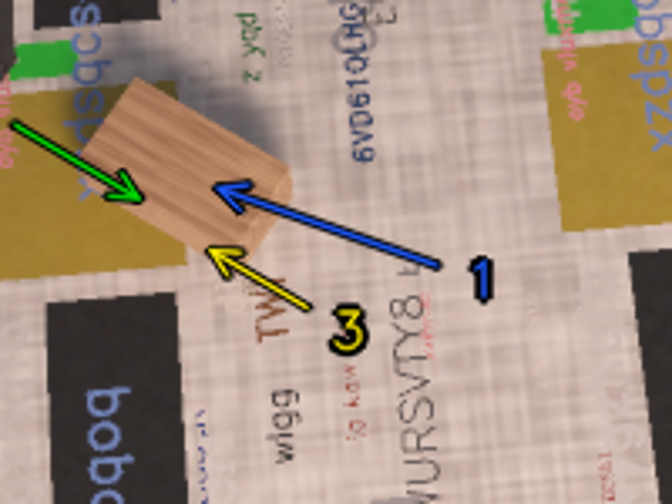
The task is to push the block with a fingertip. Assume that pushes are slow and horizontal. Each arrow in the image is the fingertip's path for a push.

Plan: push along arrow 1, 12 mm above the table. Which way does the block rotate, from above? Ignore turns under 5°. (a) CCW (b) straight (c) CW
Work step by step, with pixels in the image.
The push goes from [437, 265] to [219, 188].
In the image, it goes mostly left.
The center of mass is at [187, 176].
The push's line passes through the center of mass.
Pushing left, through the center of mass, slides it with almost no turn.
Answer: b
